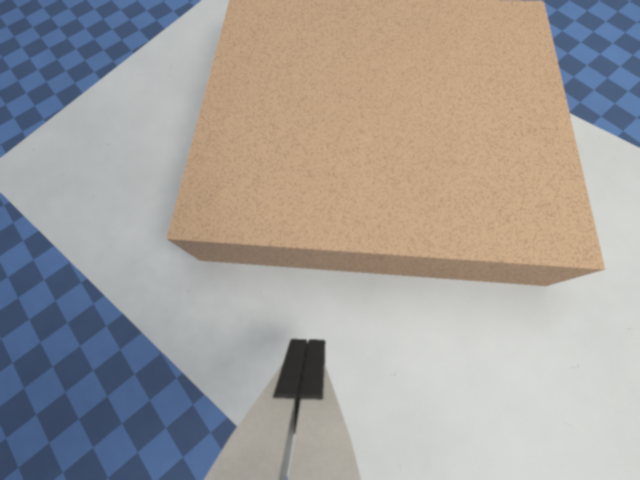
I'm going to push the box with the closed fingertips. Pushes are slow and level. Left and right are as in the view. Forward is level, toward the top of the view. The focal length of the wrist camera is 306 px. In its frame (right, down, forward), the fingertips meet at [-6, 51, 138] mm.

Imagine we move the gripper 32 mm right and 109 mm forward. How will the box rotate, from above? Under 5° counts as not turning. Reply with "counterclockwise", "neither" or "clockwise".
neither
